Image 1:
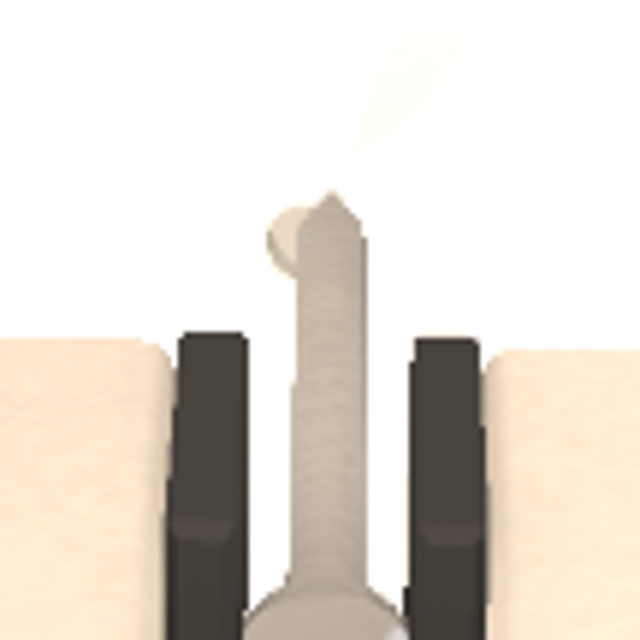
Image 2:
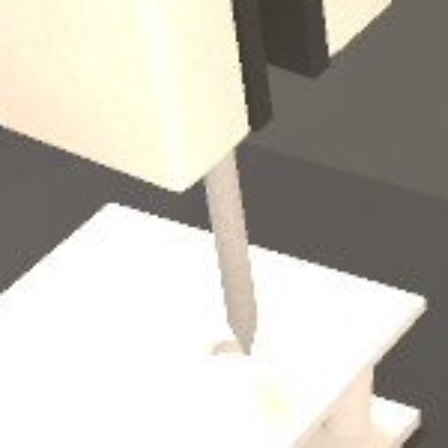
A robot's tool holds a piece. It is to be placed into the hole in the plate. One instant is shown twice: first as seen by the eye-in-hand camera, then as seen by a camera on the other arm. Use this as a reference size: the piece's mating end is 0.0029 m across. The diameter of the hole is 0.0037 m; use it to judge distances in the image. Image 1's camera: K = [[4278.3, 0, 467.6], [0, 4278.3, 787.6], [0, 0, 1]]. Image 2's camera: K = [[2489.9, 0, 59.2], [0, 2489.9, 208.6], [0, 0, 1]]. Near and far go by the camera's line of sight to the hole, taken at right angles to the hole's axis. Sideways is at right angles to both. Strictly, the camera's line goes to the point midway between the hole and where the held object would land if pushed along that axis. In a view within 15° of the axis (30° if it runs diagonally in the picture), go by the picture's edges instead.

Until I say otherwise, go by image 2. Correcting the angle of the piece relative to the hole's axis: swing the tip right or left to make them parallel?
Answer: left
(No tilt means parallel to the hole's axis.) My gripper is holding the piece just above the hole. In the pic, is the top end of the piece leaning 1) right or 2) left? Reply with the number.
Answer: 2
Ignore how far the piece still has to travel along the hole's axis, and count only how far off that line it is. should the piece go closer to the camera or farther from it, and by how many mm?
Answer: farther from the camera, 3 mm
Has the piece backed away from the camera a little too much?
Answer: No
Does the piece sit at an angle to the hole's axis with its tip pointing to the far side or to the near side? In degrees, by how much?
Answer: far side, 8 deg
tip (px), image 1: (331, 195)
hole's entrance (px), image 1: (306, 246)
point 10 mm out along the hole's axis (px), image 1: (260, 341)
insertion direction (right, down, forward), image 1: [0.16, -0.51, 0.85]
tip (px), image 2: (248, 354)
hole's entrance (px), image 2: (230, 348)
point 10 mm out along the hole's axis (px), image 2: (230, 259)
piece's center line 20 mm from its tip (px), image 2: (222, 188)
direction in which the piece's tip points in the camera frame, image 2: [0.16, 0.77, 0.62]
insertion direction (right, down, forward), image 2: [0.03, 0.85, 0.52]
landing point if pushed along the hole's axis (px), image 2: (248, 366)
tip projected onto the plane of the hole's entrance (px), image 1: (337, 183)
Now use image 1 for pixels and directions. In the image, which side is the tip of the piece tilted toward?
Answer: Left
